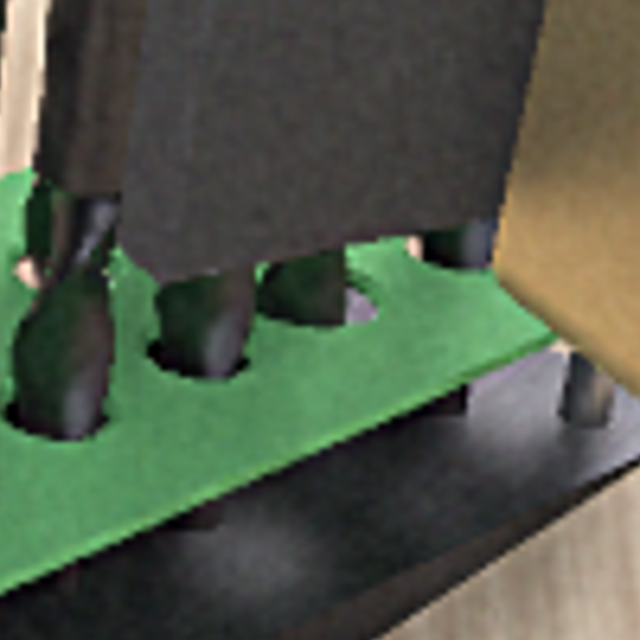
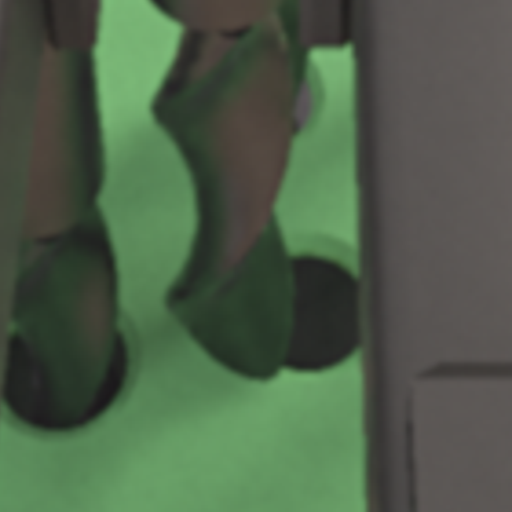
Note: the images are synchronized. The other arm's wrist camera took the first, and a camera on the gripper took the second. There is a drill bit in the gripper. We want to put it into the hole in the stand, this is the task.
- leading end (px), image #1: (296, 314)
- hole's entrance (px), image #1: (330, 293)
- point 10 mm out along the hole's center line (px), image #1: (348, 196)
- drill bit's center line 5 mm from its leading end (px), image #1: (305, 266)
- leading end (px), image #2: (229, 335)
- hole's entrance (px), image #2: (306, 304)
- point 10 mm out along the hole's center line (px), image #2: (307, 225)
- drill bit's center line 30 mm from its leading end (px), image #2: (221, 78)
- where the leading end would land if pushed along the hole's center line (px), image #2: (229, 337)
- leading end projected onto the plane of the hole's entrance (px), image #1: (296, 316)
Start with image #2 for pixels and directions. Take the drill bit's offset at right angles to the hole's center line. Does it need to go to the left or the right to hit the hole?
right
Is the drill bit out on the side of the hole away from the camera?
No
